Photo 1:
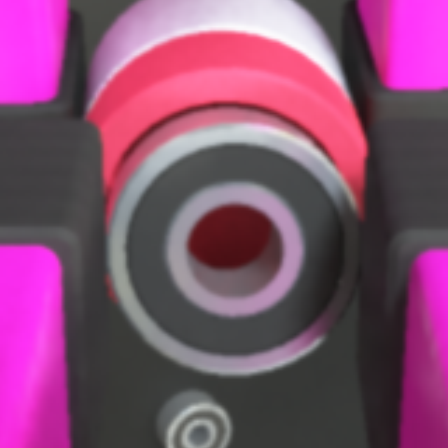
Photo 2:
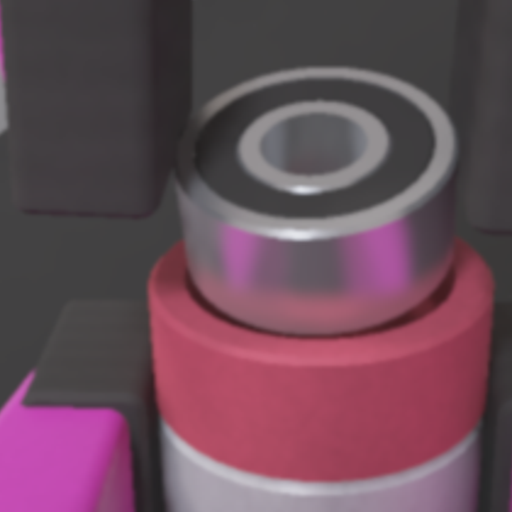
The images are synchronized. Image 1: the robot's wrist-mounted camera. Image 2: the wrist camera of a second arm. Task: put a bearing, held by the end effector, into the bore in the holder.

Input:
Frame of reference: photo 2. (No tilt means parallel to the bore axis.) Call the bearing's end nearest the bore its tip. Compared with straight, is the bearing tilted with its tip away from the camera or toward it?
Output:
It's tilted with its tip away from the camera.
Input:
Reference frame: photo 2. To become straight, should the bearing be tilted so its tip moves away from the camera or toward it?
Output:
It should be tilted so its tip moves toward the camera.
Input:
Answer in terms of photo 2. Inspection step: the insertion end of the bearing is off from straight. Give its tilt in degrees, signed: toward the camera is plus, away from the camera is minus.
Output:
-14°
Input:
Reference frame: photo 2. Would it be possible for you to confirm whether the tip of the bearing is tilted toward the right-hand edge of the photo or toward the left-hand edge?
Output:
It is tilted toward the right-hand edge.
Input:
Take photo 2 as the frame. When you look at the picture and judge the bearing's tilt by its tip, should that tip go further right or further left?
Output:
The tip should go further left.
